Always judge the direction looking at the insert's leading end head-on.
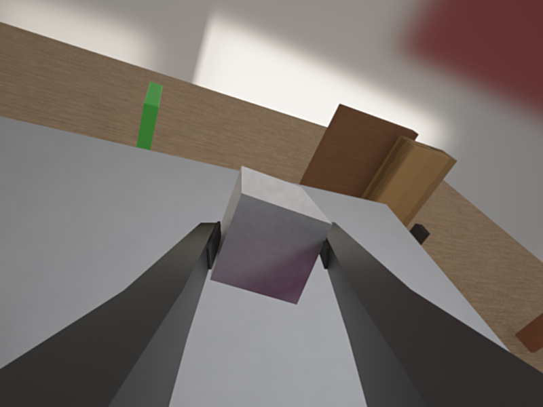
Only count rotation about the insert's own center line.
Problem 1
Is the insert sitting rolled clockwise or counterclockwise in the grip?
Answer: Counterclockwise
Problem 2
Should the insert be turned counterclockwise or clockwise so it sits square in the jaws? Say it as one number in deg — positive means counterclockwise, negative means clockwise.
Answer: -21
